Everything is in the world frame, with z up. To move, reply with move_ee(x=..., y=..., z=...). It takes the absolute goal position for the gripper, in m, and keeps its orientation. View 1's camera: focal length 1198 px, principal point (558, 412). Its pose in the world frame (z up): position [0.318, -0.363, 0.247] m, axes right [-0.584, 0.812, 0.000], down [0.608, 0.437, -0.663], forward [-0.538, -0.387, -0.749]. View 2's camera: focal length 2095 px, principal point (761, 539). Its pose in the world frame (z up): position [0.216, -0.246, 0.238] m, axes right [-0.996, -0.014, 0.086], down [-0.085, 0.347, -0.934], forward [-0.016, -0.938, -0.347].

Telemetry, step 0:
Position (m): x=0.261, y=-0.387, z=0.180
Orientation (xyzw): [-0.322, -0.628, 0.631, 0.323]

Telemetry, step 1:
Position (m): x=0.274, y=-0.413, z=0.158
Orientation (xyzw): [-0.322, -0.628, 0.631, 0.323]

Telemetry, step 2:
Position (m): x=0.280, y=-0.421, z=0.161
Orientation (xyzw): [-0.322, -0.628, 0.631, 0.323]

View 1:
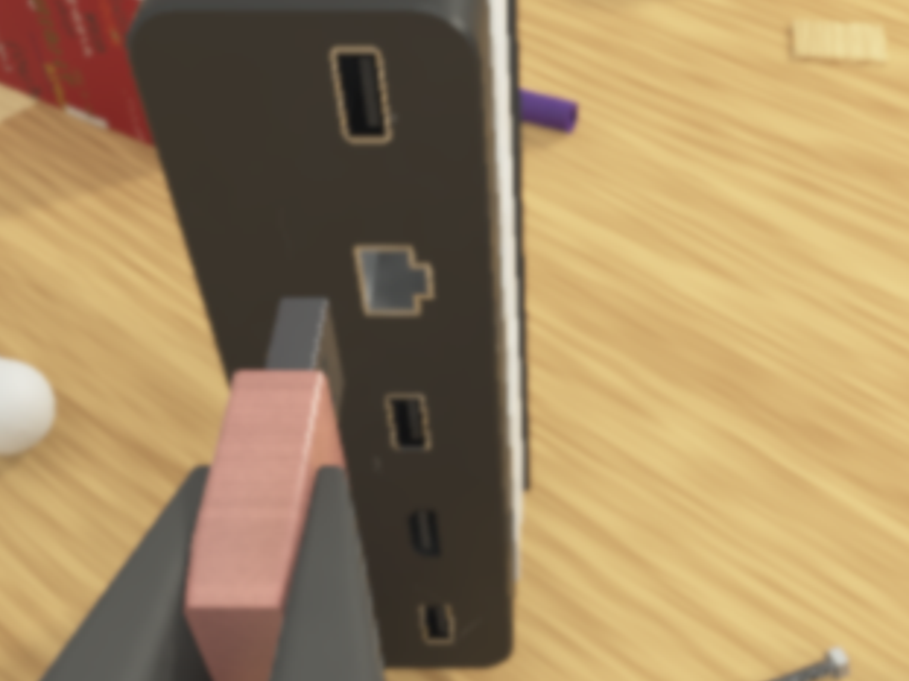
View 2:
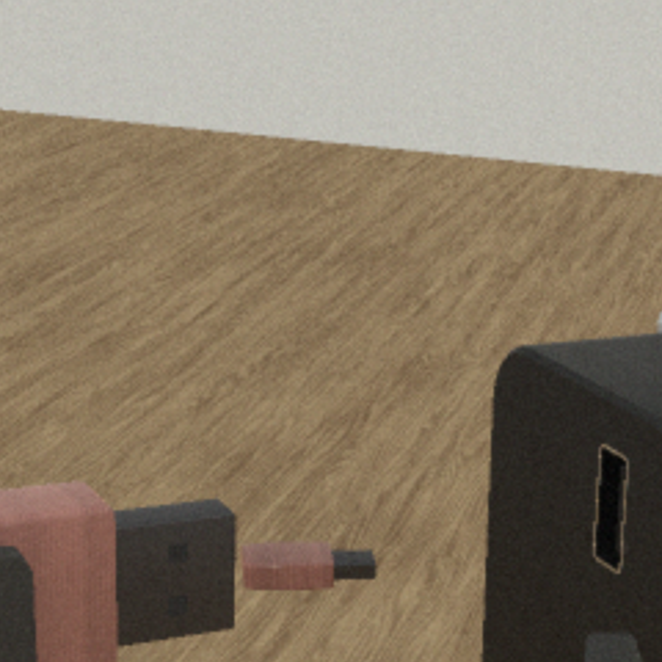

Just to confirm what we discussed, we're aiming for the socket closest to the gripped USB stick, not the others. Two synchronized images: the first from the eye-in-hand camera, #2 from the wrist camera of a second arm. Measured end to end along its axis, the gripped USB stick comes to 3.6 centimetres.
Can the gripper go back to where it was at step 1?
move_ee(x=0.274, y=-0.413, z=0.158)
